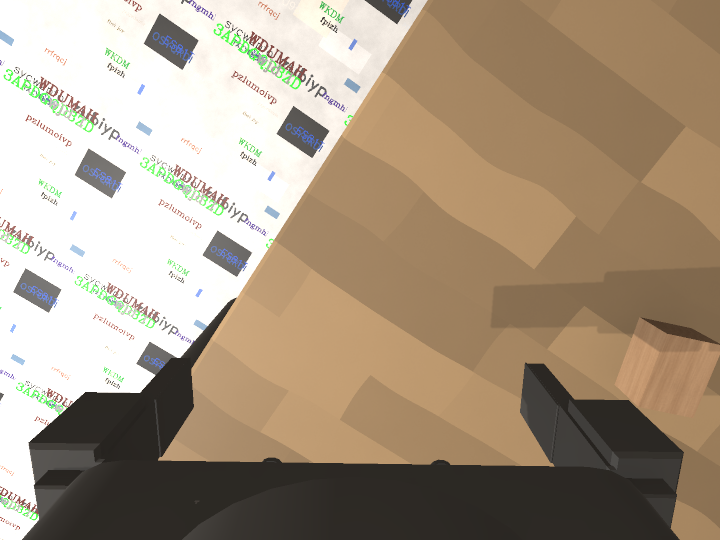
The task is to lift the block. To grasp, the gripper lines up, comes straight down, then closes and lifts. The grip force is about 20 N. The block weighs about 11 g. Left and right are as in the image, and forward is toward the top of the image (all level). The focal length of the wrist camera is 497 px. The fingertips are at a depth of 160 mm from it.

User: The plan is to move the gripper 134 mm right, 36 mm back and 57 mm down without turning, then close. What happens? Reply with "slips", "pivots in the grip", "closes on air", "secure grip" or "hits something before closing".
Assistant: secure grip
